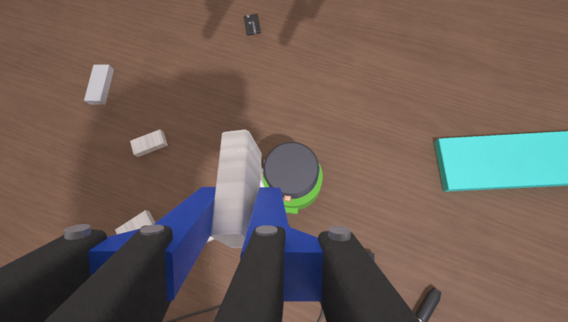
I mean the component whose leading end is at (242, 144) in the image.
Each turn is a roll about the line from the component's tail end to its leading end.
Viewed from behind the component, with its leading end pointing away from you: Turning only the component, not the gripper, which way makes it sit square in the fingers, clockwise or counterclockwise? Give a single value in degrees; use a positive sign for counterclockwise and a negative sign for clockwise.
-13
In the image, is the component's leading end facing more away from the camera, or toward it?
away
